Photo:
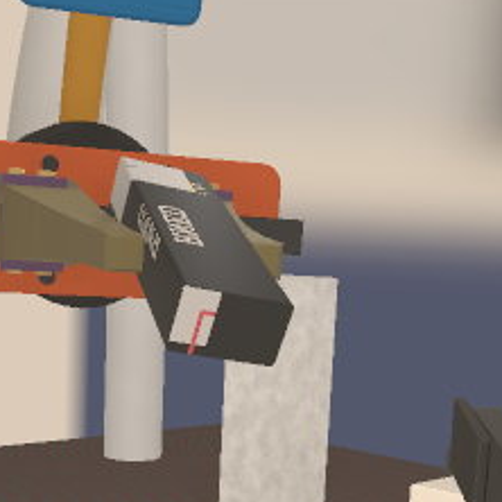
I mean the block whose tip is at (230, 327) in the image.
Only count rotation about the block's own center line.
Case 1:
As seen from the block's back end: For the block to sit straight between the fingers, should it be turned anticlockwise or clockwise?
clockwise
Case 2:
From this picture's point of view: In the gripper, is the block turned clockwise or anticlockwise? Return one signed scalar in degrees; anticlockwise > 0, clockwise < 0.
-7.8
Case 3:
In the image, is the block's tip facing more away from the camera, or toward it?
toward
